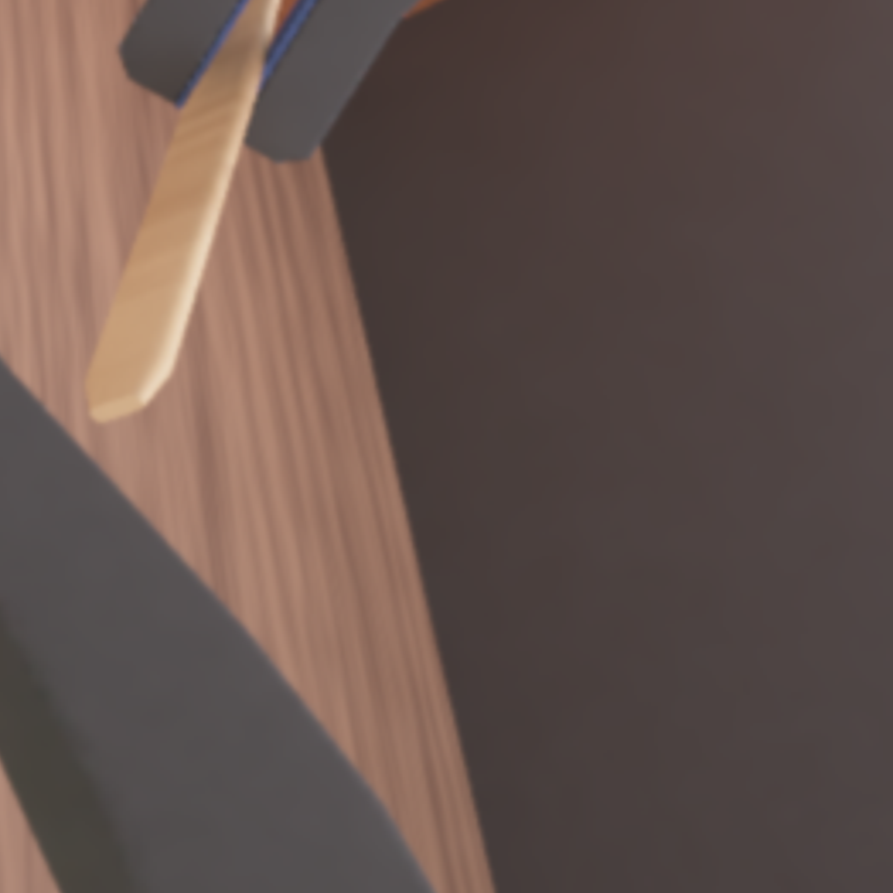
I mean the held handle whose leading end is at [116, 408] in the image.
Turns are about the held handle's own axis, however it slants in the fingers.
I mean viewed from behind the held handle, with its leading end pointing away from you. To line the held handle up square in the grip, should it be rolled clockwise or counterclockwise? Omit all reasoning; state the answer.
Clockwise
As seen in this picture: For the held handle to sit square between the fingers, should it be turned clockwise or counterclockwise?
Counterclockwise
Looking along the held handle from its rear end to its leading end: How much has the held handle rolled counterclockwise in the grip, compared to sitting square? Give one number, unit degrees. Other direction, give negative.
26
